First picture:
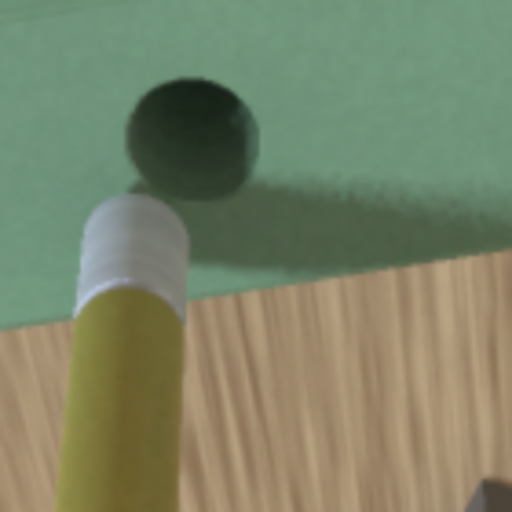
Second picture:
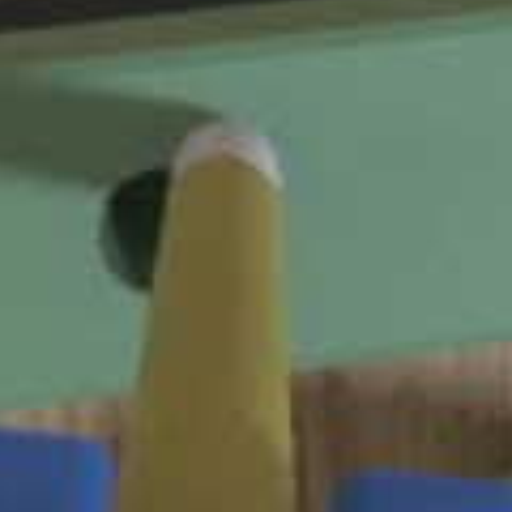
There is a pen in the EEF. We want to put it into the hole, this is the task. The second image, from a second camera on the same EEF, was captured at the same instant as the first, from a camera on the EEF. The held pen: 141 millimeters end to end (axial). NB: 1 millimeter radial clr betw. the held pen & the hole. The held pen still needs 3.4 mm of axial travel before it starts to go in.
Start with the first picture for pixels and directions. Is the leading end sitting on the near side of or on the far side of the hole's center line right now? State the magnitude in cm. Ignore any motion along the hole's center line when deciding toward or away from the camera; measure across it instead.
0.6 cm to the far side
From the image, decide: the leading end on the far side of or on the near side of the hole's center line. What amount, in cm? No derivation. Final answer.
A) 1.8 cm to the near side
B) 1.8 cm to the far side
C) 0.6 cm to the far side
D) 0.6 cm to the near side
C
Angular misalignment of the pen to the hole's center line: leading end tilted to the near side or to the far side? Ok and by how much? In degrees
2° to the far side
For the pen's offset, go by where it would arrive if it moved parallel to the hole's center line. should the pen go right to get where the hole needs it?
yes
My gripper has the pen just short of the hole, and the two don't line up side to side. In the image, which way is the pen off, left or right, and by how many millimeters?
Left, 4 mm
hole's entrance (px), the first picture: (194, 143)
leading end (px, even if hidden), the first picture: (136, 236)
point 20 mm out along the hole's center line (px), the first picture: (185, 291)
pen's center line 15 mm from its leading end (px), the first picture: (129, 343)
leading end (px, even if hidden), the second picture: (226, 170)
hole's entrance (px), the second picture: (162, 233)
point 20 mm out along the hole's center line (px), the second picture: (156, 285)
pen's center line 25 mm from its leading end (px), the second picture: (221, 243)
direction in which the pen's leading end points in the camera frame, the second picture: [-0.14, -0.17, 0.98]
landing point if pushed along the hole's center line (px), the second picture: (225, 163)
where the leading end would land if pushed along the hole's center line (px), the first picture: (138, 212)
